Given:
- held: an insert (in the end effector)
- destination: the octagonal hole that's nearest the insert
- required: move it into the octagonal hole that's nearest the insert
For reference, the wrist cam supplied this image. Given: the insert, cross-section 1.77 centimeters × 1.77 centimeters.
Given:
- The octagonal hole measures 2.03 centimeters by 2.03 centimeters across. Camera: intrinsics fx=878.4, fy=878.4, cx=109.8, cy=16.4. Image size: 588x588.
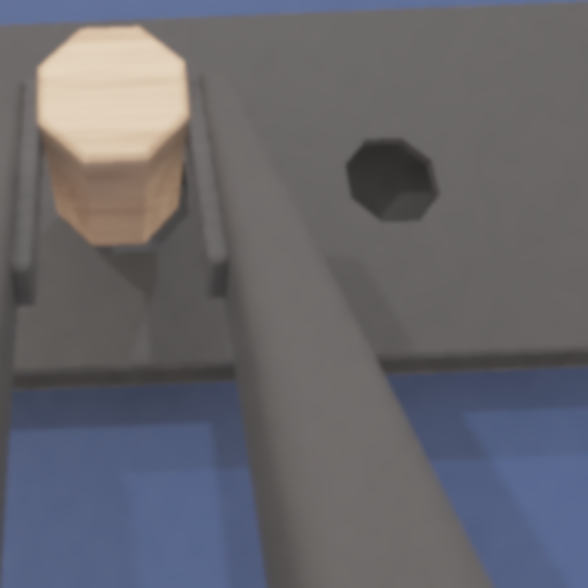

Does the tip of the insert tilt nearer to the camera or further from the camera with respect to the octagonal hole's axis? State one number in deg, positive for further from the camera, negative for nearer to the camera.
0.0
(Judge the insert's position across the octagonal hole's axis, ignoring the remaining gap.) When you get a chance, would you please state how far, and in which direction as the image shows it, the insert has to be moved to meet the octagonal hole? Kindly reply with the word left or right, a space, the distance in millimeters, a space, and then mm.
right 1 mm
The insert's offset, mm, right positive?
-1 mm
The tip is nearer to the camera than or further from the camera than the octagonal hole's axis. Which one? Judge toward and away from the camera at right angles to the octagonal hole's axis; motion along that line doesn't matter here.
Nearer
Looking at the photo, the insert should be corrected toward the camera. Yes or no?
No
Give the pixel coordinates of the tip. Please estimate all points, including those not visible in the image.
[116, 187]
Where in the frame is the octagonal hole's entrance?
[124, 189]
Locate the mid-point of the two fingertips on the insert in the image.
[112, 93]
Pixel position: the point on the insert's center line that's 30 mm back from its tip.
[112, 98]
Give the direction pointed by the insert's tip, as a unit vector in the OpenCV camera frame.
[0.02, 0.53, 0.85]
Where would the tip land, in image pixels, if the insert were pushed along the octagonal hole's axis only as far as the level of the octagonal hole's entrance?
[117, 208]
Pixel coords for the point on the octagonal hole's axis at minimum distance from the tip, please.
[124, 168]
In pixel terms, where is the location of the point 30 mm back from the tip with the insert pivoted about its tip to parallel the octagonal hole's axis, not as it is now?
[112, 98]
